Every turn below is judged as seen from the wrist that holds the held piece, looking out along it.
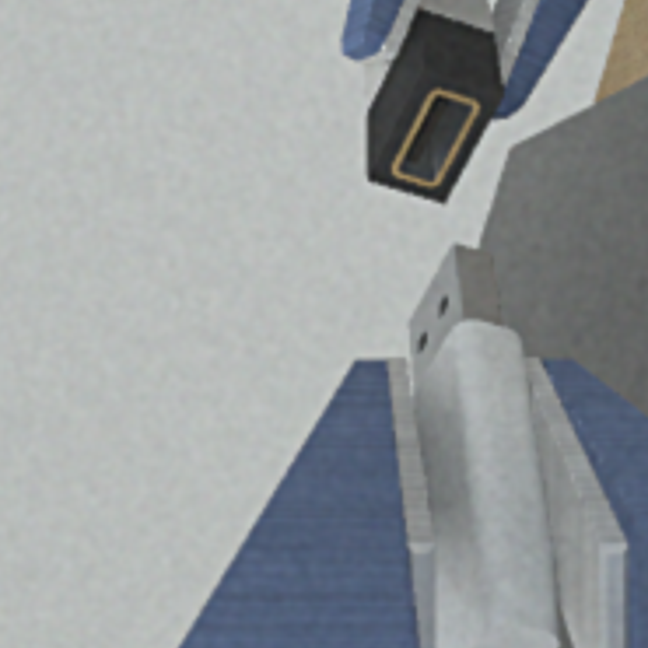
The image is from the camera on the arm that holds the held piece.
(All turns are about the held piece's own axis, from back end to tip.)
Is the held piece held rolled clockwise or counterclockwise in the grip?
clockwise
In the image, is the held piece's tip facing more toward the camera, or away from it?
away
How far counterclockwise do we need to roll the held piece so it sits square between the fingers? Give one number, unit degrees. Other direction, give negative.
20.9
